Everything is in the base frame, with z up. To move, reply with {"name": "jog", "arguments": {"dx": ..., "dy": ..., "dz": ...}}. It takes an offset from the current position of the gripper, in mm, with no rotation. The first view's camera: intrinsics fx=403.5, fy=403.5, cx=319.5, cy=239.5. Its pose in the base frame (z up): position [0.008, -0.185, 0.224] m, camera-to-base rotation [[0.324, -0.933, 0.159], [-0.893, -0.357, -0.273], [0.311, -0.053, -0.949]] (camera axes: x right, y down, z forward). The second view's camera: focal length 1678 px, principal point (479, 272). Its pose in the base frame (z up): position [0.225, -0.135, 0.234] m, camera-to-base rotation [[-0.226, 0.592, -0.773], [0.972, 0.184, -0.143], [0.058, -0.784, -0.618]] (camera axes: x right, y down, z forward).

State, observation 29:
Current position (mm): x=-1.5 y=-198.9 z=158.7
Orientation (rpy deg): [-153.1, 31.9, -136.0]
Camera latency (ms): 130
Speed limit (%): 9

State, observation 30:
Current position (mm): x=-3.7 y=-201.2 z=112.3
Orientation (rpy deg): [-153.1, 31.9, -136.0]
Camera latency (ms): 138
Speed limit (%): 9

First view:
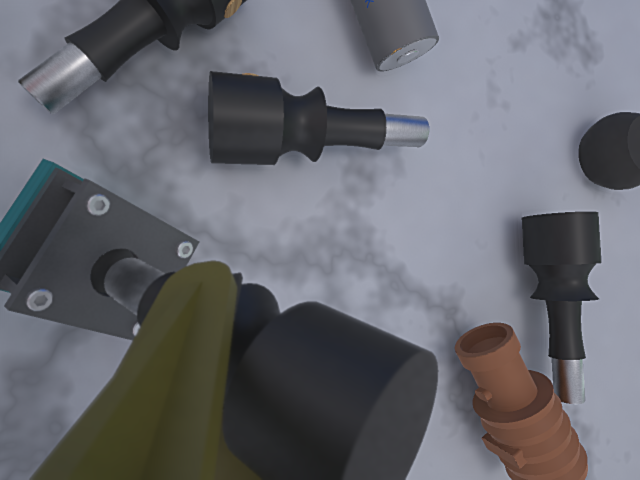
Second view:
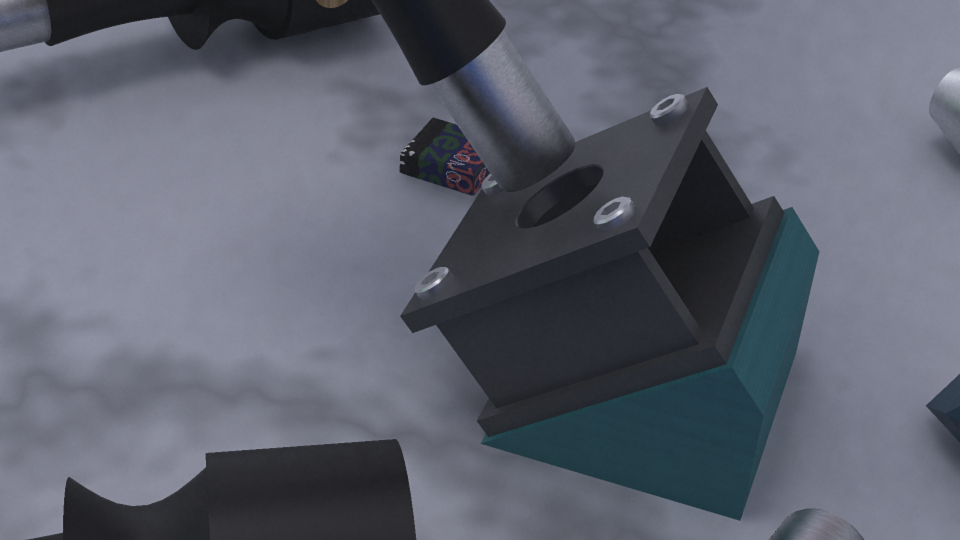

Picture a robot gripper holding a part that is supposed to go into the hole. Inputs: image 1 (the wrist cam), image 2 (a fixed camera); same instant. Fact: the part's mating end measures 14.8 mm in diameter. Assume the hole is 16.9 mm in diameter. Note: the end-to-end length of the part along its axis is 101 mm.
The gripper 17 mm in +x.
{"name": "jog", "arguments": {"dx": 17.0, "dy": 0.0, "dz": 0.0}}

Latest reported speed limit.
9%

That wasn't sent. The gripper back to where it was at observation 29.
{"name": "jog", "arguments": {"dx": 2.2, "dy": 2.3, "dz": 46.4}}
